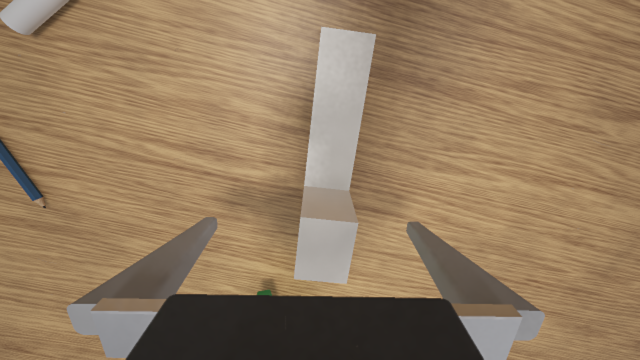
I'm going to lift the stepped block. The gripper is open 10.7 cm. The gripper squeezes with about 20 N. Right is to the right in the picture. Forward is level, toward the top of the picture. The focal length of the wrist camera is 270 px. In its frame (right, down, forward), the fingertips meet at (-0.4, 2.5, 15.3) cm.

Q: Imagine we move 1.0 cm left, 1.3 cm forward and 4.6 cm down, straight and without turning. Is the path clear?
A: Yes

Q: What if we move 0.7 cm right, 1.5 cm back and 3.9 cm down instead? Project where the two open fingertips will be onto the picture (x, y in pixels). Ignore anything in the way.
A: (248, 214) and (397, 217)

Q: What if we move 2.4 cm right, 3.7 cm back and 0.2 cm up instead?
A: (264, 279) and (440, 282)

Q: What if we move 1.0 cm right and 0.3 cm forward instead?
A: (234, 217) and (424, 221)

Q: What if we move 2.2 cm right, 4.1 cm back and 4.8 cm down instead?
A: (273, 238) and (409, 241)

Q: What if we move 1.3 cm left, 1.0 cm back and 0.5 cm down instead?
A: (199, 233) and (380, 237)

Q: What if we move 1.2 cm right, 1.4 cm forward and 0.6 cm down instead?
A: (238, 194) and (426, 199)
